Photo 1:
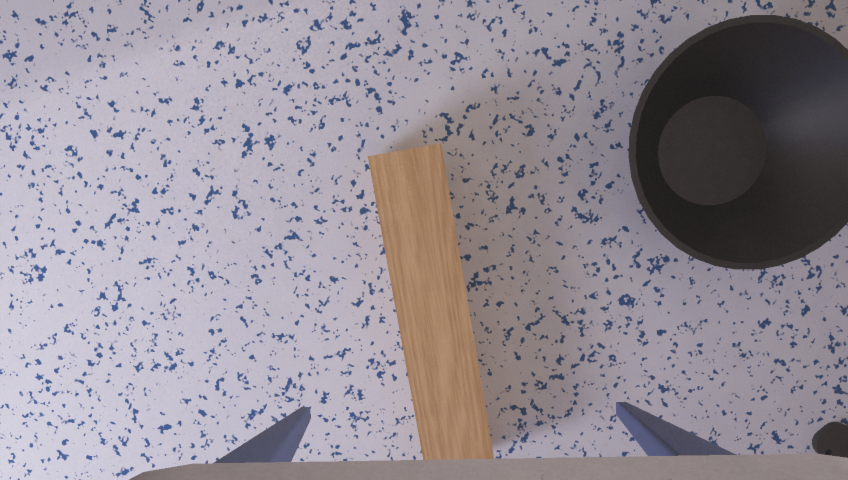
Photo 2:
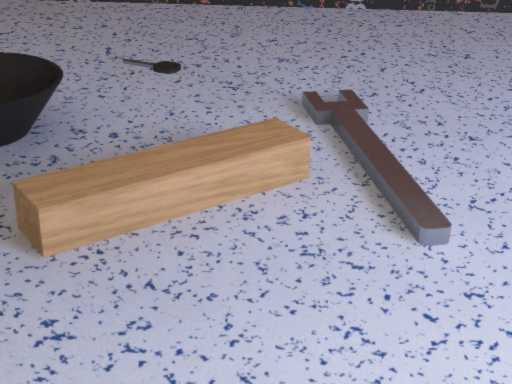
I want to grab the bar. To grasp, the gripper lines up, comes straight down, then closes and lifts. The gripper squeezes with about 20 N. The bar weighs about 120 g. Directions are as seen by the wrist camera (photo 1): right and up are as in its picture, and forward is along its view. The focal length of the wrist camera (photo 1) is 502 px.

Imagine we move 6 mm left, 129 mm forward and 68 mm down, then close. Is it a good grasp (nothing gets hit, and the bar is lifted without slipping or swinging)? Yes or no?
Yes

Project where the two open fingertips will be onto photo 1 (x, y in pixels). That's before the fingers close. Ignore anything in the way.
[352, 454] and [518, 452]
